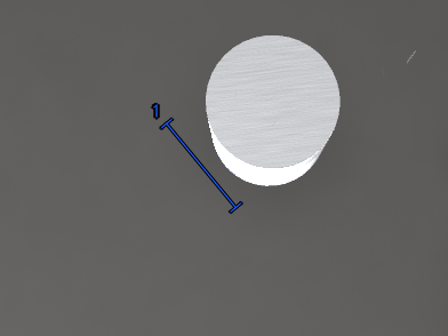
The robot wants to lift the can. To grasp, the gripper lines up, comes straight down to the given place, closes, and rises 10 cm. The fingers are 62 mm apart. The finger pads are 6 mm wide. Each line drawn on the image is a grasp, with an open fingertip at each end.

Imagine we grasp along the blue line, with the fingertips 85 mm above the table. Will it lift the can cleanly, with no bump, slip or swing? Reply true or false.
false
